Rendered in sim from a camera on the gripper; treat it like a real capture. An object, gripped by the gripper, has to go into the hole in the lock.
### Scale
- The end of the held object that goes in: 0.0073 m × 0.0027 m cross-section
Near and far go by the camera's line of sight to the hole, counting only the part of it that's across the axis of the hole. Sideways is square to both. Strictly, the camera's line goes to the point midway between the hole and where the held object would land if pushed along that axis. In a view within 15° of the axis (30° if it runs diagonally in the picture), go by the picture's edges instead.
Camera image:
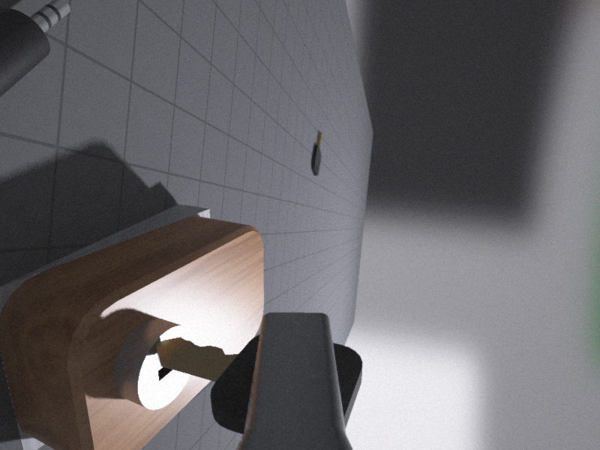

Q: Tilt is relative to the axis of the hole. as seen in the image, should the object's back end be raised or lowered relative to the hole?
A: it should be lowered.
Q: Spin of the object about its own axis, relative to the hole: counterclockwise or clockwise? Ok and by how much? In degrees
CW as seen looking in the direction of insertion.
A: Counterclockwise, 3°
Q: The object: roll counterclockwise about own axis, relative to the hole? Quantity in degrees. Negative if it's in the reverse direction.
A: 3
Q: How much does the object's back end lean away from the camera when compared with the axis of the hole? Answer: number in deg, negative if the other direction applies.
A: 1
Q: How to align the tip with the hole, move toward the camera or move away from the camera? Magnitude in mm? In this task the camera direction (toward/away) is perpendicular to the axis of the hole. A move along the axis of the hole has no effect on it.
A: Away, 6.7 mm
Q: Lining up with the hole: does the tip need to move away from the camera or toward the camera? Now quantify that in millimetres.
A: Away, 6.7 mm
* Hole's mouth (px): (169, 366)
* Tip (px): (160, 348)
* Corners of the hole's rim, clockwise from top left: (157, 370), (180, 352), (181, 362), (158, 381)
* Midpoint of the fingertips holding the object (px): (295, 369)
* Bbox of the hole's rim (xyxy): [157, 352, 181, 381]
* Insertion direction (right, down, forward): [-0.91, -0.15, 0.39]
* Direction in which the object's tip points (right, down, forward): [-0.93, -0.11, 0.35]
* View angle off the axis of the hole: 55°
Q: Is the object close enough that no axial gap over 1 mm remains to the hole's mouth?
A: Yes
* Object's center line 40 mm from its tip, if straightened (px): (327, 407)
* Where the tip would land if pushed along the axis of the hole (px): (159, 347)
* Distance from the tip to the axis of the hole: 7.3 mm
